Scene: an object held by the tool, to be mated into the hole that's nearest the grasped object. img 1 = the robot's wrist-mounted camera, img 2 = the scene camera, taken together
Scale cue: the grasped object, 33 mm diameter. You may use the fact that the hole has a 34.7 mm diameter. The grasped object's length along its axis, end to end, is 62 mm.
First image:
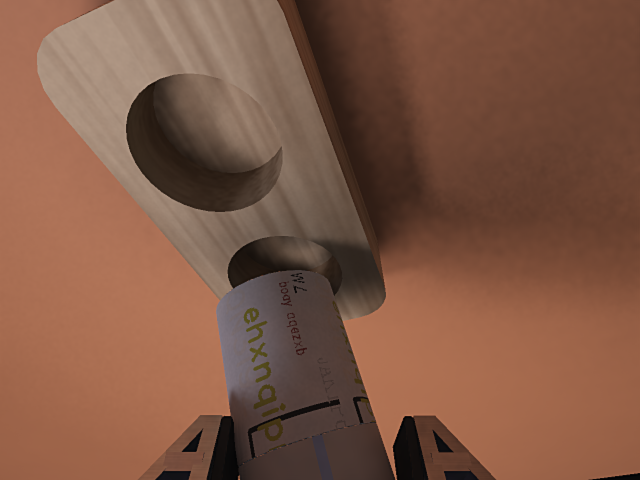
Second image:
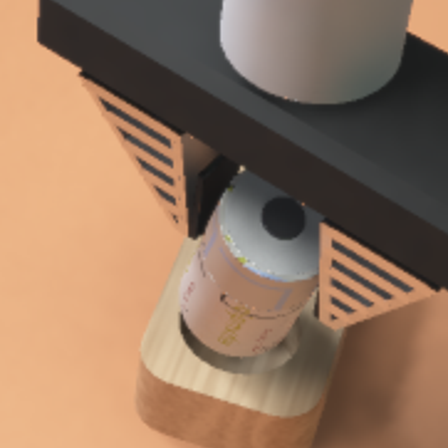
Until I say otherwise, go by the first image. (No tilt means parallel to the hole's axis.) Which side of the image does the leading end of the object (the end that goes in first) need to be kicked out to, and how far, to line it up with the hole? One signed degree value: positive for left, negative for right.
-18°

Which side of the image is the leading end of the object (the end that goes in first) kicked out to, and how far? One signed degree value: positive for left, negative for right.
18°
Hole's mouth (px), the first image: (285, 278)
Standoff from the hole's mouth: 9 mm
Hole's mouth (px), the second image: (240, 325)
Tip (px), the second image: (237, 300)

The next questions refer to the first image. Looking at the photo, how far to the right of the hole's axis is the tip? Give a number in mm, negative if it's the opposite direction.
-2

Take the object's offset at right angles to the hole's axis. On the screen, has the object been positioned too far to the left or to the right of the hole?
It has been positioned too far to the left.
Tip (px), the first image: (274, 300)
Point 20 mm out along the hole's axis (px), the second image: (248, 277)
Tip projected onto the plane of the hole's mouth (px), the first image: (277, 277)
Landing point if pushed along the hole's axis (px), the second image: (233, 320)

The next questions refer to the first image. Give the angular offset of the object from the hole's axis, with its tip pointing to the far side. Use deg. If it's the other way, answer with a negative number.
-12

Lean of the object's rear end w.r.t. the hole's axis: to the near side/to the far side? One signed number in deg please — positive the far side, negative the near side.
12
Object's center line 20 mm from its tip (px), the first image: (291, 368)
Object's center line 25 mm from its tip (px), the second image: (254, 268)

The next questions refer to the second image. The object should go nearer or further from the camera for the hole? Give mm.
Nearer, 1 mm.

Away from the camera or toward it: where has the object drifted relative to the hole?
Away from it

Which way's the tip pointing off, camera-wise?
Away from the camera.
